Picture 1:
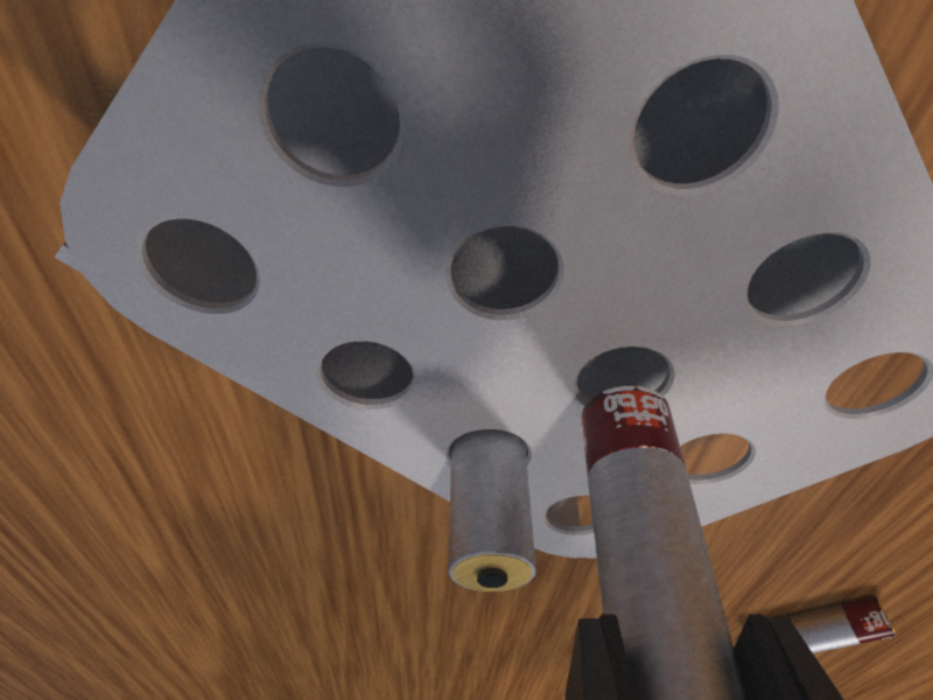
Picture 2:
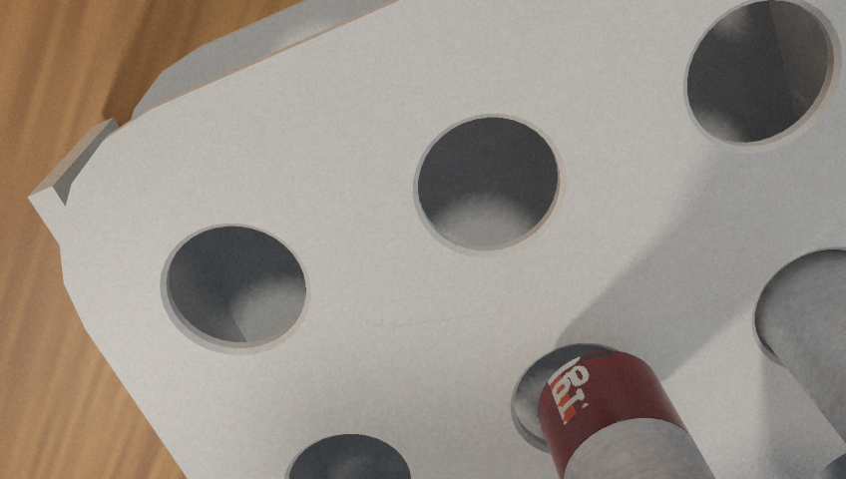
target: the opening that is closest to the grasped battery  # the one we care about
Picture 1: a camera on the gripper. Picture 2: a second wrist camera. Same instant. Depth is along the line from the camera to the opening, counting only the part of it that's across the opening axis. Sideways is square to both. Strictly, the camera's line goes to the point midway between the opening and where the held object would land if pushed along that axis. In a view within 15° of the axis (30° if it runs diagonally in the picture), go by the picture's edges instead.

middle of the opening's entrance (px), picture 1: x=623, y=382
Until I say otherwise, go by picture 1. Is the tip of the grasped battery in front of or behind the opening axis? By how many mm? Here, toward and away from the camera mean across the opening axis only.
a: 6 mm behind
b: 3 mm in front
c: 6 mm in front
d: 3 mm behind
d
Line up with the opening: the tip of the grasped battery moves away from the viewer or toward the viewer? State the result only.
toward
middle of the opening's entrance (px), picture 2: x=578, y=401
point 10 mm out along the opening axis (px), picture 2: x=598, y=454
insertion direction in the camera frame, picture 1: [0.00, -0.69, 0.72]
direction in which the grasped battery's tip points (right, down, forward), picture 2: [-0.10, -0.45, 0.89]
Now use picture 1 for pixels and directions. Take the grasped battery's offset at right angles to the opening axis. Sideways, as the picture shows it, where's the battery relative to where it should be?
Too far left
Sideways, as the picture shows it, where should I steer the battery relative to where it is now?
Further right
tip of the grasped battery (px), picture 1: x=624, y=414
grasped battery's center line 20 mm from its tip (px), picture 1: x=645, y=523
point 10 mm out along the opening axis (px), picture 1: x=636, y=430
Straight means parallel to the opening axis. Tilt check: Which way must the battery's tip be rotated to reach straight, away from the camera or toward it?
The tip must be rotated 1.9° toward the camera.
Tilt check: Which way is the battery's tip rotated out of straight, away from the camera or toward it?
The tip is rotated 1.9° away from the camera.
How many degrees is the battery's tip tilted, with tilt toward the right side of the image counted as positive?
2.5°
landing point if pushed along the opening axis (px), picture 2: x=589, y=380
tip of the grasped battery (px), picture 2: x=598, y=400
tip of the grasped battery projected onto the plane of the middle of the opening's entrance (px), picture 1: x=619, y=395
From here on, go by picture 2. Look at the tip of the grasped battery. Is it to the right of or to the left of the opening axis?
right
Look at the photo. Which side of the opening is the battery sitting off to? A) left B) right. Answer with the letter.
B
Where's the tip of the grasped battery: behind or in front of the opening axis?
in front
